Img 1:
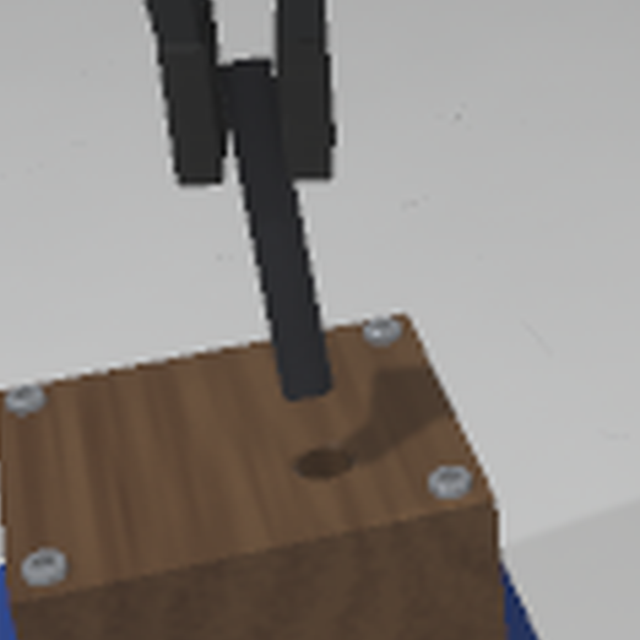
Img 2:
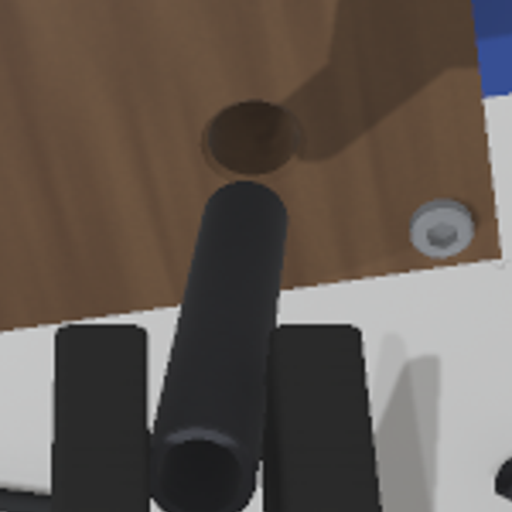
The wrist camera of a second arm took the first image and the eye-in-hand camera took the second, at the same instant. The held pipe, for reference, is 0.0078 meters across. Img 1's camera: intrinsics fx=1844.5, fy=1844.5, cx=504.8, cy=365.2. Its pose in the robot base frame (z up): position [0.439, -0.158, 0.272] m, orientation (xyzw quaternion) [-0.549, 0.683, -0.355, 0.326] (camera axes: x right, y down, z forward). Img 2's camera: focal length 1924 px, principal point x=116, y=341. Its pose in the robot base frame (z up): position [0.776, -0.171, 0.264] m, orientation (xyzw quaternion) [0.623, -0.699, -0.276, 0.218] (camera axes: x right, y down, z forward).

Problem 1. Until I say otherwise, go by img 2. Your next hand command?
Tilt the held pipe's rear end 4 deg right and 17 deg away from the camera, pivoting on its tip. Shift the held pipe 0.9 mm right. Then guide it straight in.
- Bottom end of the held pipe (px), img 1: x=308, y=391
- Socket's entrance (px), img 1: x=324, y=460
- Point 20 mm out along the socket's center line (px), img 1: x=309, y=347
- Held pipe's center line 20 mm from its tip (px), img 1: x=282, y=260
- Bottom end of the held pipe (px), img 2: x=245, y=221
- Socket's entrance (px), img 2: x=253, y=143
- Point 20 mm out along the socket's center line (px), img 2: x=256, y=275
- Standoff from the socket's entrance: 12.4 mm
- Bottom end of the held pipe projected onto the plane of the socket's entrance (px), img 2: x=243, y=142
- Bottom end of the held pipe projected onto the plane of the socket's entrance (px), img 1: x=317, y=460
